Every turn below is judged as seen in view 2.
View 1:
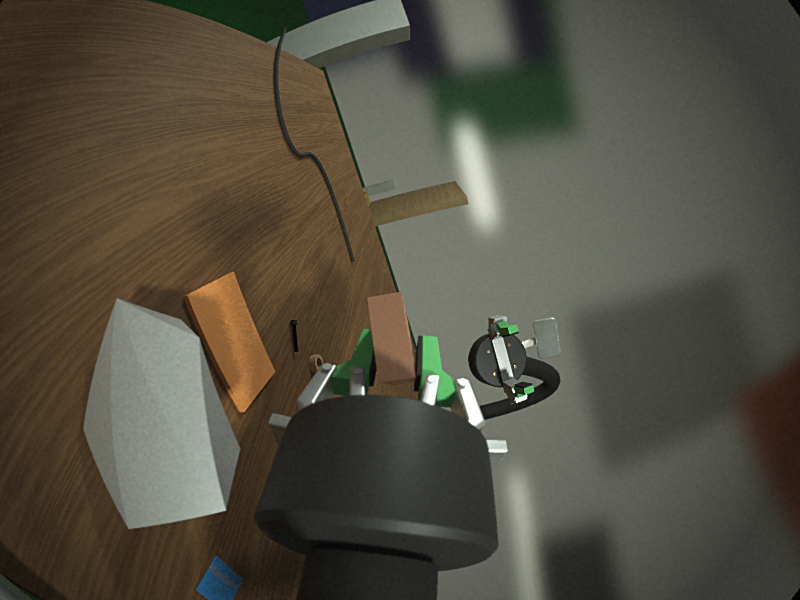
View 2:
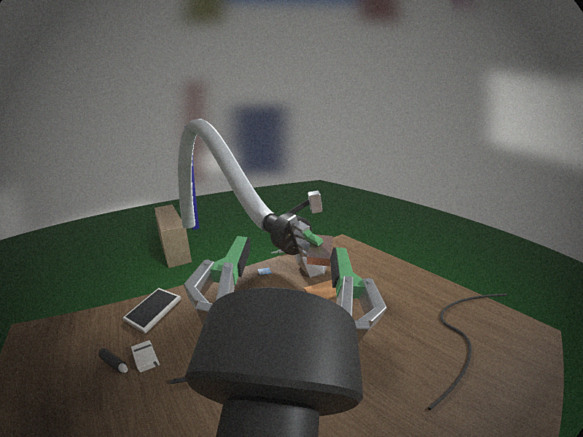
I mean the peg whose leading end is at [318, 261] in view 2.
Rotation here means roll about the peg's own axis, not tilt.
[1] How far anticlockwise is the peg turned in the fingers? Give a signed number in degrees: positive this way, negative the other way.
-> -15
